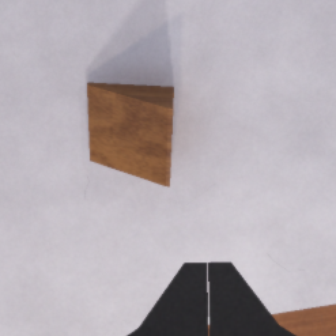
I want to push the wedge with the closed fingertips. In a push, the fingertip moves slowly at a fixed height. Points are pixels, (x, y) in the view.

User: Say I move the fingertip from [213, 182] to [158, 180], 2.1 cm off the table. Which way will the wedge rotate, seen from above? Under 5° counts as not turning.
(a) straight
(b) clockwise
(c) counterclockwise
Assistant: b

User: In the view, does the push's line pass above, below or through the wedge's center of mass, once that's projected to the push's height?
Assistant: Below it

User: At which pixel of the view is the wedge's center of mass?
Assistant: [140, 132]

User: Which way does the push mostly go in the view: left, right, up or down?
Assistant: left
